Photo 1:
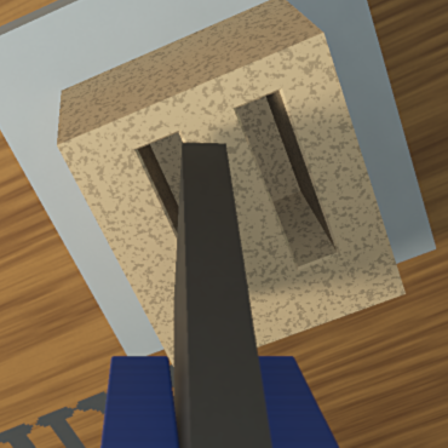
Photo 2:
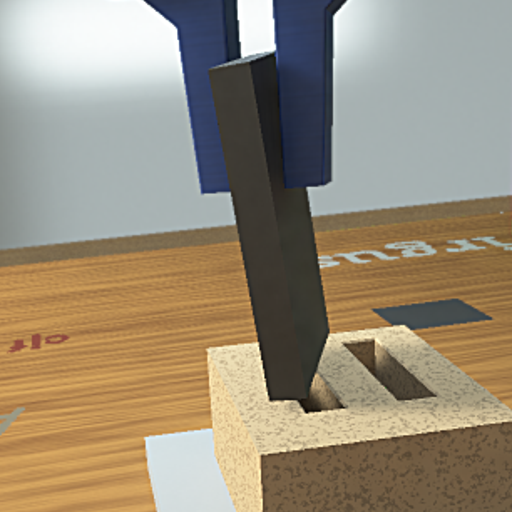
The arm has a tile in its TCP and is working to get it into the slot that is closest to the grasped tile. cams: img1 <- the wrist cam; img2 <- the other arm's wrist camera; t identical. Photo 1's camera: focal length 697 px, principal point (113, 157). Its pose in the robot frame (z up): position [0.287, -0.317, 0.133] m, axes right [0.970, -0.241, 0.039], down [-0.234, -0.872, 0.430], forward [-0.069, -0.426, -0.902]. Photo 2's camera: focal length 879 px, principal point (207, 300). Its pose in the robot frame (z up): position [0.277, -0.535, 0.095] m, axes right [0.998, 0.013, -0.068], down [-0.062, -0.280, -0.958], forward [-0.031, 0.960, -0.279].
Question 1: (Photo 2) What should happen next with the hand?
Tilt the tile's tail end 7 deg right, pivoting on its tip. Turn it 24 deg counterclockwise, as seen from its tail end. Then slide it straight in.
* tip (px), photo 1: (197, 230)
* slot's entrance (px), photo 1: (194, 222)
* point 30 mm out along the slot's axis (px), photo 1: (228, 343)
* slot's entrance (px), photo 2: (301, 376)
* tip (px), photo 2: (302, 364)
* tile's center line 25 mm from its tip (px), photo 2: (280, 237)
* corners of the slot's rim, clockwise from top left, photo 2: (264, 351), (297, 347), (346, 407), (306, 412)
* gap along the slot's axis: 3 mm
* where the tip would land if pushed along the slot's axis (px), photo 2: (302, 376)
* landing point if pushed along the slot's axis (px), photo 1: (195, 222)
